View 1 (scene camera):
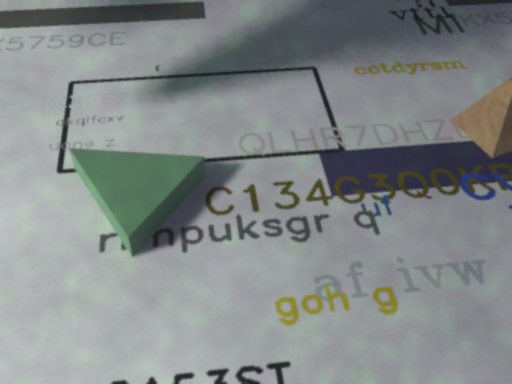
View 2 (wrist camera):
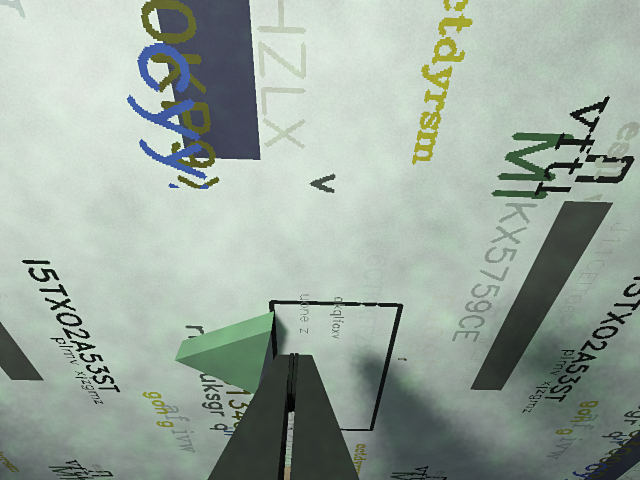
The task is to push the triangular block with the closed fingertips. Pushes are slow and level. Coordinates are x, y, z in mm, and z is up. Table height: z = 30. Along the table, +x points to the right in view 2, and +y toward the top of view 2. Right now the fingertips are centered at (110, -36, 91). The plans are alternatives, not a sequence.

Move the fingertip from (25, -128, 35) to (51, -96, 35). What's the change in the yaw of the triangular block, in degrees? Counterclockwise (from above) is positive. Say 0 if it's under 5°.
-38

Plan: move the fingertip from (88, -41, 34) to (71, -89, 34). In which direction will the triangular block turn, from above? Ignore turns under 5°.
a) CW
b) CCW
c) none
a

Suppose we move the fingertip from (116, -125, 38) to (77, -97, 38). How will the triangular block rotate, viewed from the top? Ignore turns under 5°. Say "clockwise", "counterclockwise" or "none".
counterclockwise

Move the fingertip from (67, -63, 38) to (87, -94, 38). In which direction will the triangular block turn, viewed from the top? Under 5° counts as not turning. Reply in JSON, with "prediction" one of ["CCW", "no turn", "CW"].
{"prediction": "CW"}

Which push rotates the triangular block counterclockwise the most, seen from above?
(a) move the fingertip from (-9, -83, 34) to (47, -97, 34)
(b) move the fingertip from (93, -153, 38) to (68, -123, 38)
(a)

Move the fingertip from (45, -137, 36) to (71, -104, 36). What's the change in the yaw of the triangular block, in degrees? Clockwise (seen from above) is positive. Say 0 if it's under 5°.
-36

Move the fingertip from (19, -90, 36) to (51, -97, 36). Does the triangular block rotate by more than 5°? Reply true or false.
true

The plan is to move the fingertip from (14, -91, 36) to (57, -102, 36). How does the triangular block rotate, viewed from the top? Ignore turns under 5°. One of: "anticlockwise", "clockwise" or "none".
anticlockwise

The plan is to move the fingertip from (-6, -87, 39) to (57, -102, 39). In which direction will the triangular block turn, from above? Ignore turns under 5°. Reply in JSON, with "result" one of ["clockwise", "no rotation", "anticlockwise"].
{"result": "anticlockwise"}
